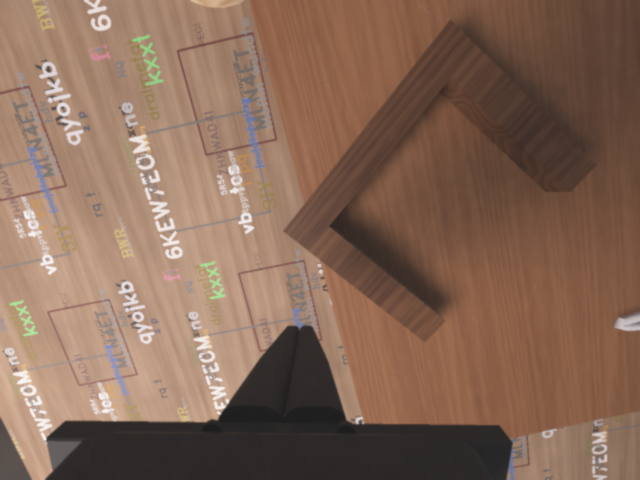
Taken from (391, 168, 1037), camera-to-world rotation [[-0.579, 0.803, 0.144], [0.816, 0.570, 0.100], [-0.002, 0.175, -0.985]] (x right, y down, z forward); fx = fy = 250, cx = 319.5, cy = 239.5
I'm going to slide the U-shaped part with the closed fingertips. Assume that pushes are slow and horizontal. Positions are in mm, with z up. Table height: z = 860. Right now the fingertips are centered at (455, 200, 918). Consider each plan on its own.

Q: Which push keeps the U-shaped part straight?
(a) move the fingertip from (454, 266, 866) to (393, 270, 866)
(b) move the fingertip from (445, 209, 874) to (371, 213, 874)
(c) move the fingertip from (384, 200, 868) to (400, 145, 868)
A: (b)
